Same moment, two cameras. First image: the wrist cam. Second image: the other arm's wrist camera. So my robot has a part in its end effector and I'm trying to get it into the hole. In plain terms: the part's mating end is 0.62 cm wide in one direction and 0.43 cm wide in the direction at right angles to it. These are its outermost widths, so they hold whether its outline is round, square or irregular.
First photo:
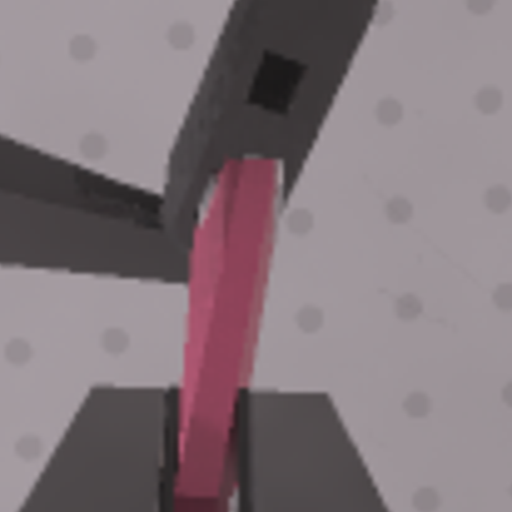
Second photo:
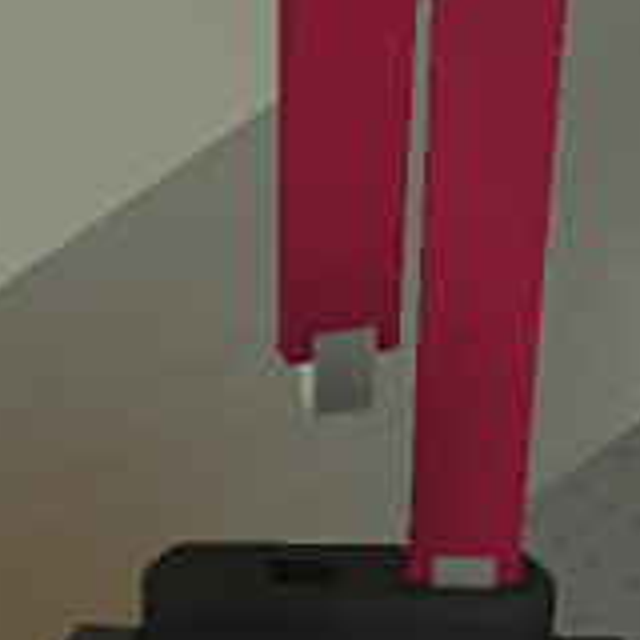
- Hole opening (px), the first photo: (275, 84)
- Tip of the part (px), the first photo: (262, 181)
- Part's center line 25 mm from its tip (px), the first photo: (242, 289)
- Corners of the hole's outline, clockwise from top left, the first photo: (266, 52), (306, 66), (284, 115), (245, 102)
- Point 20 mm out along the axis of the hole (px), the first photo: (274, 158)
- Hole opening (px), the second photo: (302, 570)
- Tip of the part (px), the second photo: (336, 403)
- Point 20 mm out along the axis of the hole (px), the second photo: (303, 399)
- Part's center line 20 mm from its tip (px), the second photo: (341, 215)
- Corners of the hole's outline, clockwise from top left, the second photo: (271, 558), (335, 559), (334, 583), (268, 581)
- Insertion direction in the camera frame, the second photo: [0.04, 0.85, 0.52]
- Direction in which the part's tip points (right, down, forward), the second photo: [0.04, 0.81, 0.58]
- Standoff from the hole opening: 19.6 mm
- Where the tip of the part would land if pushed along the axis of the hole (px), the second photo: (333, 571)
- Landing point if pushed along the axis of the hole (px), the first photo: (264, 107)

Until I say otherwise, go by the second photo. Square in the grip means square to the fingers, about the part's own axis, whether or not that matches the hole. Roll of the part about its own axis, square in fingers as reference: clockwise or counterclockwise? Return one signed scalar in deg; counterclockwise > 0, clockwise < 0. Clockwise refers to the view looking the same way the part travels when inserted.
0.0

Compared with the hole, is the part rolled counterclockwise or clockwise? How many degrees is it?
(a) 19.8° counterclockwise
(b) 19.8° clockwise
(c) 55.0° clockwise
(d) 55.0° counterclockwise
a

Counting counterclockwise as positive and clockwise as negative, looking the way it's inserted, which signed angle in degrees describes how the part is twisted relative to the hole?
19.8°

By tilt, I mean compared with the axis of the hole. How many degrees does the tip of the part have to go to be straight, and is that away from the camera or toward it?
4.2°, toward the camera

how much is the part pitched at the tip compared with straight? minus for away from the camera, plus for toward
-4.2°

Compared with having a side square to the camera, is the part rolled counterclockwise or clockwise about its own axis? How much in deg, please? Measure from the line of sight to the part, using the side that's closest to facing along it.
Can't tell exactly from this view: somewhere between 11.0° counterclockwise and 42.0° counterclockwise. I'd look again from closer, or from another side.

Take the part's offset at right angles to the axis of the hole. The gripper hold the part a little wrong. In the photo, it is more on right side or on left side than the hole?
Right side

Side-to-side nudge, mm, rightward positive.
-3.3 mm

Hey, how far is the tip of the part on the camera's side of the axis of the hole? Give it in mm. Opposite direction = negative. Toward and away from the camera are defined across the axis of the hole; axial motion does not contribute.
0.1

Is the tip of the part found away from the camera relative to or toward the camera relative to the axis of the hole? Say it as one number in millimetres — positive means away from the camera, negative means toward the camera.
-0.1

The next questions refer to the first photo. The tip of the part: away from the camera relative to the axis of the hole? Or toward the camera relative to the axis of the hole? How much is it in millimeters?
Away, 3.1 mm
